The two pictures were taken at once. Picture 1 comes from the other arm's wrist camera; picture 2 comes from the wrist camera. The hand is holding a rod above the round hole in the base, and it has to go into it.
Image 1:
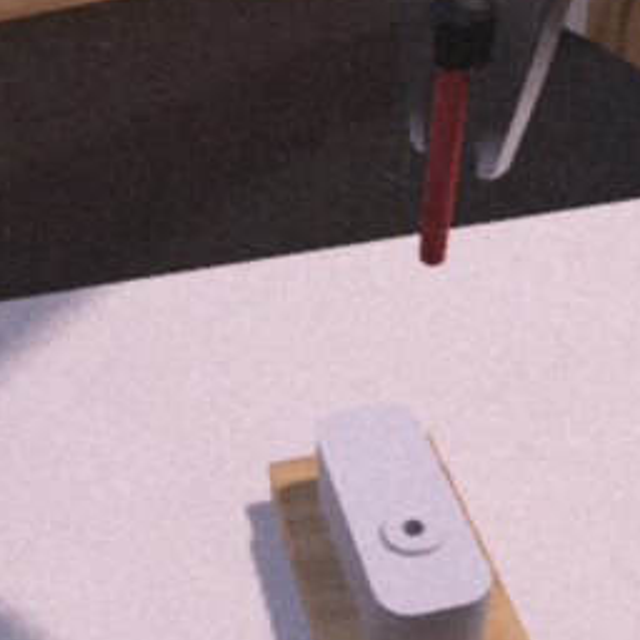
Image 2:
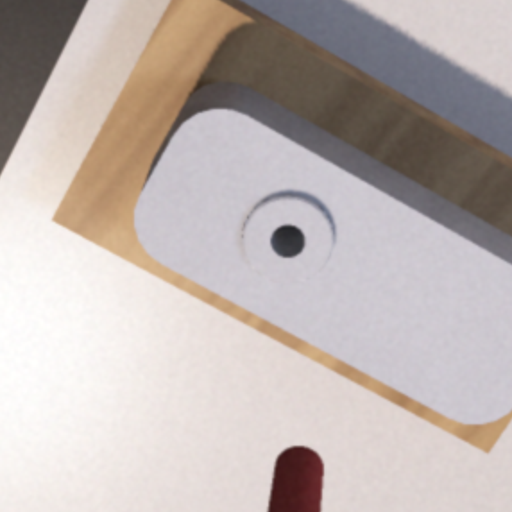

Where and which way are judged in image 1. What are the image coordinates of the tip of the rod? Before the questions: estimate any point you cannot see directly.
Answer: (431, 260)
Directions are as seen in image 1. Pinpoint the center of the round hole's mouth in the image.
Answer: (413, 527)
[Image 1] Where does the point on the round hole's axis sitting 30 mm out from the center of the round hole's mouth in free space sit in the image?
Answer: (416, 442)
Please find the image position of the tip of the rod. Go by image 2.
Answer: (299, 464)
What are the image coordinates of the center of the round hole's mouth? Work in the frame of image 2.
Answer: (288, 241)
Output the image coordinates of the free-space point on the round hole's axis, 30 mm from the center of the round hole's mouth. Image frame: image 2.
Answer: (290, 300)
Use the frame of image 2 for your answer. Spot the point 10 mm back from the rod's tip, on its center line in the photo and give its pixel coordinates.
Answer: (294, 507)
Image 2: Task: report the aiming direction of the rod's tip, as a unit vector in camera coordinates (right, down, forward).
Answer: [0.06, -0.30, 0.95]
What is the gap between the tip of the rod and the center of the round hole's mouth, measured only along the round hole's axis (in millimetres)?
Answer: 79.6
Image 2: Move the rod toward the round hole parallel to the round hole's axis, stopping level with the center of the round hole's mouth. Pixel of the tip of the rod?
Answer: (289, 254)
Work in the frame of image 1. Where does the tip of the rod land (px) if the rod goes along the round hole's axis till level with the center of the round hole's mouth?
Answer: (418, 522)
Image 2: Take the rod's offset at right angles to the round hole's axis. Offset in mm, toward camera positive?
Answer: -2.4 mm
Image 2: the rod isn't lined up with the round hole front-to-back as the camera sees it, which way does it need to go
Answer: forward, toward the camera
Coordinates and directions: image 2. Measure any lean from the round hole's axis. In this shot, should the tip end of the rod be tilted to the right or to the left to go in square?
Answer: It should be tilted to the left.
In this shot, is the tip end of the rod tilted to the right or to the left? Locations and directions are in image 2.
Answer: It's tilted to the right.
